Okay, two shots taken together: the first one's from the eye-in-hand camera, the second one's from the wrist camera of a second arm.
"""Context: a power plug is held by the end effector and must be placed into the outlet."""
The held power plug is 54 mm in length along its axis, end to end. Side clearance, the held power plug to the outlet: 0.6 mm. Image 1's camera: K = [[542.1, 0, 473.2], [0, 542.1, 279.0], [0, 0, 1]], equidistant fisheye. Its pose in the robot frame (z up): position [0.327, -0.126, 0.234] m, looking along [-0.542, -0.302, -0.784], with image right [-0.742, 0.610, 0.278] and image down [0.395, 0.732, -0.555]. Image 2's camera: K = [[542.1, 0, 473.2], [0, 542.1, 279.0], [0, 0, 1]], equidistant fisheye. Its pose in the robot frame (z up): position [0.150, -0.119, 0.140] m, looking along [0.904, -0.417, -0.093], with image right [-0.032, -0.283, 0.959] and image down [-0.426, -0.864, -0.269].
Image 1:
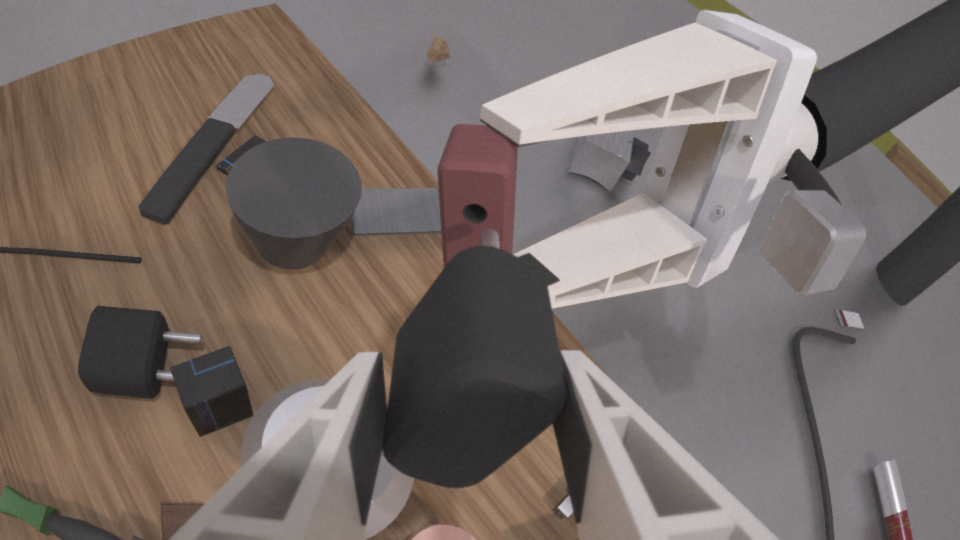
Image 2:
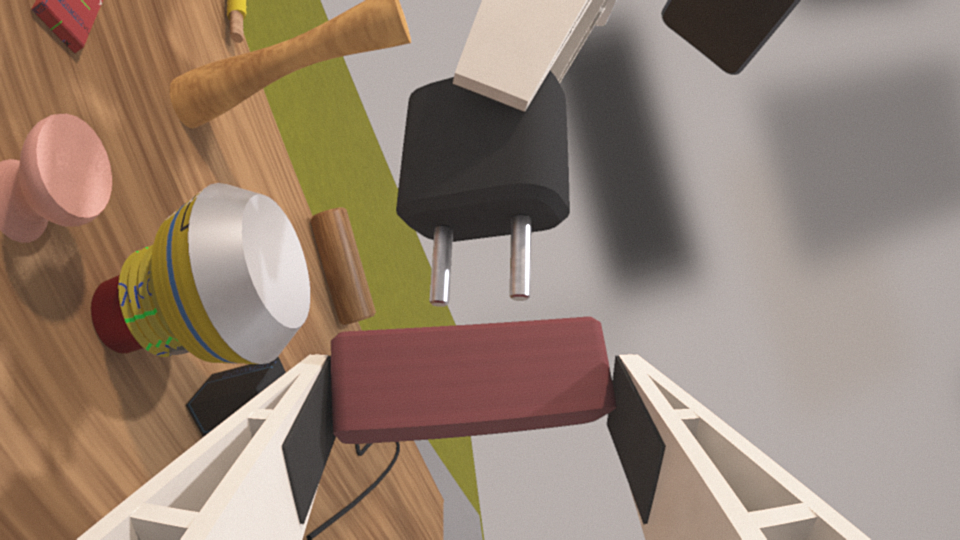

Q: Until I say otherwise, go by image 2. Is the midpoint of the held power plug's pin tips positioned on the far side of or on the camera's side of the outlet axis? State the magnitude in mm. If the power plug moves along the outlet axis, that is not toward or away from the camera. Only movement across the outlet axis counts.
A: far side, 0.5 mm
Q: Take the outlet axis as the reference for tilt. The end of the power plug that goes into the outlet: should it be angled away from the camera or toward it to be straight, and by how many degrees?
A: Toward the camera, 7.9°
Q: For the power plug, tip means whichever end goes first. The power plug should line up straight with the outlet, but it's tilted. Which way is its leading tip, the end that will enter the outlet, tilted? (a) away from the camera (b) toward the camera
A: a
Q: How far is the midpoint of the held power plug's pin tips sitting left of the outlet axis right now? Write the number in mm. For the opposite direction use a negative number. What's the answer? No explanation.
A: 0.0
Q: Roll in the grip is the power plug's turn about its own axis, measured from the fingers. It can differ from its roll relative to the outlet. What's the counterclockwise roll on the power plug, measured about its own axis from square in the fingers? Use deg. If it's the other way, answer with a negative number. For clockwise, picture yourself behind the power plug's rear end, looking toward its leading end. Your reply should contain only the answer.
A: -31.9
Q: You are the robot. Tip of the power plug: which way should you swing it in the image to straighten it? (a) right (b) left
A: a
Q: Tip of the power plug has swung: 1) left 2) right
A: 1
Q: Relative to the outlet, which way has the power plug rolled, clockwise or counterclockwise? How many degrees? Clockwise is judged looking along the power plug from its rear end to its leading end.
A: clockwise, 31.9°
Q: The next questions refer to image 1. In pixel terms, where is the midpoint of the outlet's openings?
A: (475, 241)
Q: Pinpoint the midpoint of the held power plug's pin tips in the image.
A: (468, 262)
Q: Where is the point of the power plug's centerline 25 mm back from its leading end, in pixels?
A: (469, 331)
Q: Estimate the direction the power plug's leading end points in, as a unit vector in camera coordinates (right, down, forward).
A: [-0.01, -0.62, 0.78]
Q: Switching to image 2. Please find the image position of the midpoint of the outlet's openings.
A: (482, 335)
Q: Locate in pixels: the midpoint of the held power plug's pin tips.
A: (478, 302)
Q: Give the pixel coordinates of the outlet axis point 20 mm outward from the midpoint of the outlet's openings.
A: (472, 250)
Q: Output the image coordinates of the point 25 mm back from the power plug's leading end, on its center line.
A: (482, 195)
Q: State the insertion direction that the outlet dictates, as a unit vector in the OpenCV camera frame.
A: [0.11, 0.90, -0.41]
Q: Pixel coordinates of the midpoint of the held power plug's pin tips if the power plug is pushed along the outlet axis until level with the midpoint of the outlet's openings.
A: (482, 336)
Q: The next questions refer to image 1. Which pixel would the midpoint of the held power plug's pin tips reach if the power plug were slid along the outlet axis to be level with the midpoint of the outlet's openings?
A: (473, 241)
